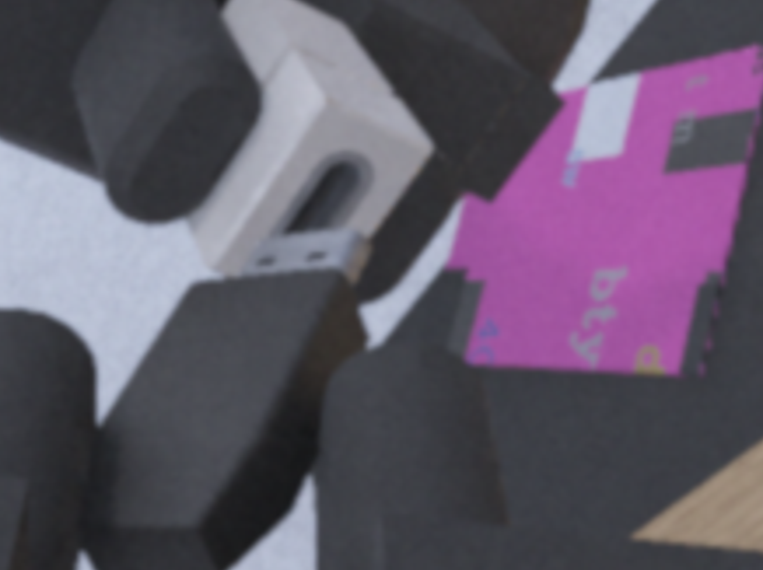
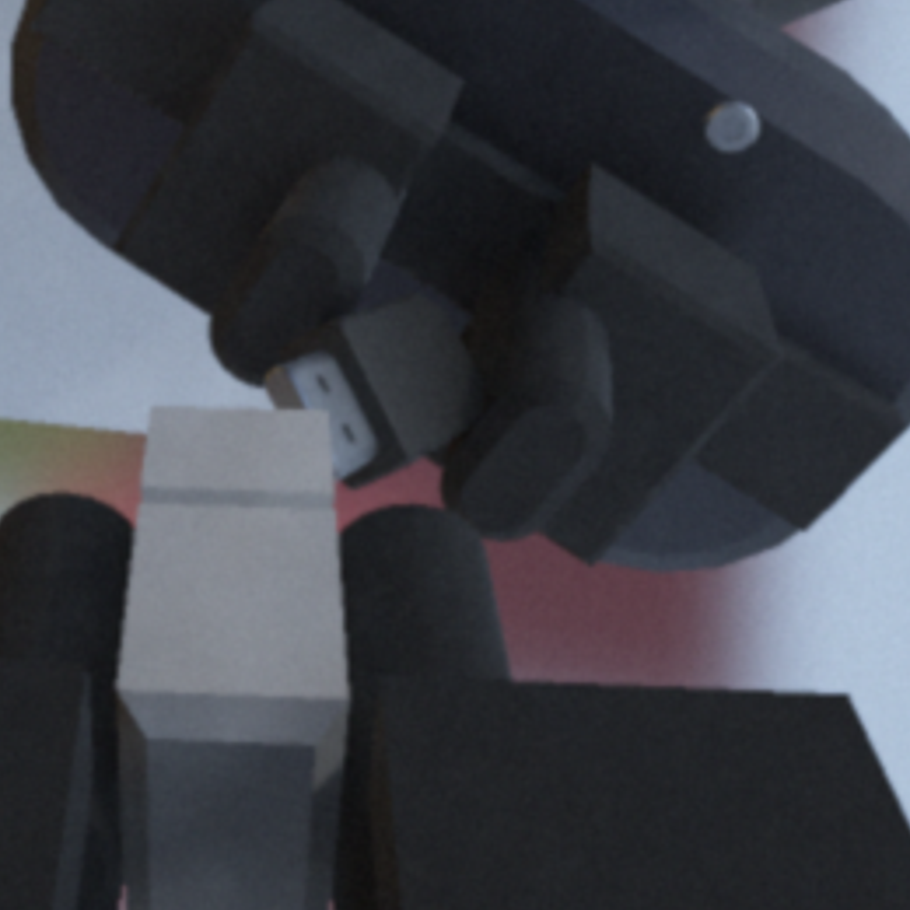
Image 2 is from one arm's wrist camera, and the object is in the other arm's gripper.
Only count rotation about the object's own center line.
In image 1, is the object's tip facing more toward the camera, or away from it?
away
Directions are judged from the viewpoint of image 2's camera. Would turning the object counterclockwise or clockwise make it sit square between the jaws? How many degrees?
25.1° counterclockwise
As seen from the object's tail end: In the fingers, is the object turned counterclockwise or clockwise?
counterclockwise
